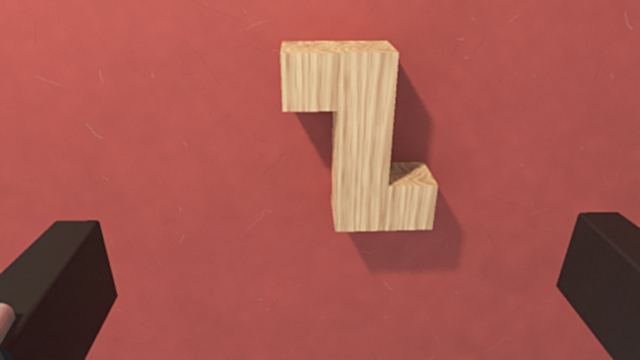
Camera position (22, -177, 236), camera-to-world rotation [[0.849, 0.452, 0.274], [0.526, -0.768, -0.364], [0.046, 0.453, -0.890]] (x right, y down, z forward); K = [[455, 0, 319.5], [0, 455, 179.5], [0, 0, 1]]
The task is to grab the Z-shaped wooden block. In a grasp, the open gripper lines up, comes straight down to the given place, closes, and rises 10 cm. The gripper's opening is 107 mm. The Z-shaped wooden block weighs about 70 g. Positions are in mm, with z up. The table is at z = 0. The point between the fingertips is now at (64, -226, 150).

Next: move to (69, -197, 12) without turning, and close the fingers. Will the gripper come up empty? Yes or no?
No

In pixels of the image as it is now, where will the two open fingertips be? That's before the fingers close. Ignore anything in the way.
(246, 44) and (467, 44)

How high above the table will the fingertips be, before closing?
12 mm

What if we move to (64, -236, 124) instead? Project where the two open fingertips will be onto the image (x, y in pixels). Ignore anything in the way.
(130, 228) and (498, 222)

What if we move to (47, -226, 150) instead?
(30, 228) and (512, 220)

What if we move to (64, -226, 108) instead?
(158, 178) and (497, 174)
